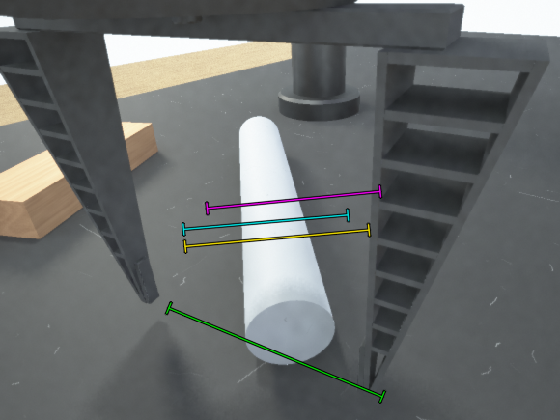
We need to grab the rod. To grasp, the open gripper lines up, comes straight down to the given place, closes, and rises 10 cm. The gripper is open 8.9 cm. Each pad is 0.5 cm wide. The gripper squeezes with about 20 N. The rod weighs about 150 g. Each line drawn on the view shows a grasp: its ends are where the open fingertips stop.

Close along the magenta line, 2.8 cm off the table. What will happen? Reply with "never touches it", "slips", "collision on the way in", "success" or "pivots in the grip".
slips
